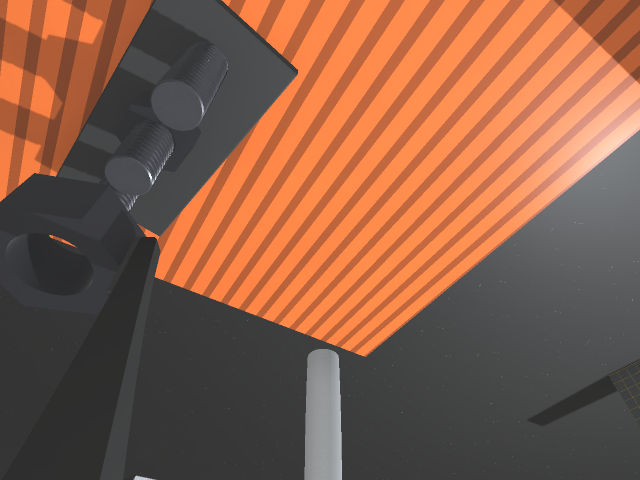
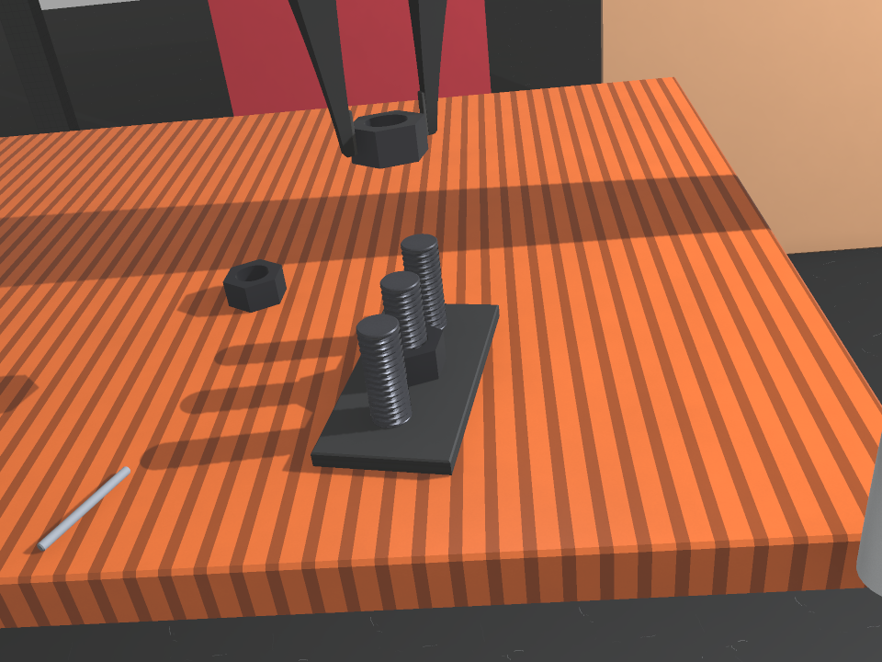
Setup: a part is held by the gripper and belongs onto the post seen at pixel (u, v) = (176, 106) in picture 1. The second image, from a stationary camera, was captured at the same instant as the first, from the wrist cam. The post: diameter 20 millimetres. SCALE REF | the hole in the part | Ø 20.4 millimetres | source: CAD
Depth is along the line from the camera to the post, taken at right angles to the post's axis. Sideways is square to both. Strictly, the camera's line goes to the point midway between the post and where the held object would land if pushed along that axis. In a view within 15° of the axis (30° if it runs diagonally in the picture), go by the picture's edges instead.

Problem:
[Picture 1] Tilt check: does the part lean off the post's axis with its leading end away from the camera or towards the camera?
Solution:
away

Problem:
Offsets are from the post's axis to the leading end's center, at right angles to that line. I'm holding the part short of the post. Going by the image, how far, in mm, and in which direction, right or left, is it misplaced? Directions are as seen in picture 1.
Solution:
2.0 mm, left

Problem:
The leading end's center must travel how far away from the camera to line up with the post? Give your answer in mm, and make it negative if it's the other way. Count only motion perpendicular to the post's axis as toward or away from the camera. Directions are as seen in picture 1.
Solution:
-20.5

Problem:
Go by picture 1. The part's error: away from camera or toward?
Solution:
Away from the camera.
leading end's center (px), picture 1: [80, 227]
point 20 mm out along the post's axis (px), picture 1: [160, 130]
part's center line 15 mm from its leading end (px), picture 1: [54, 261]
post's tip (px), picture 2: [418, 241]
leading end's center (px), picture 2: [390, 156]
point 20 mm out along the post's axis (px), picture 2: [414, 205]
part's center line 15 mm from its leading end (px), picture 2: [386, 124]
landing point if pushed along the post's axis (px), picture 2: [404, 260]
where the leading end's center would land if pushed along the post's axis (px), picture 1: [145, 140]

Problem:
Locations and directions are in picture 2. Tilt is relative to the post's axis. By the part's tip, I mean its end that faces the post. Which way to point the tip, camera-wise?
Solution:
Away from the camera.
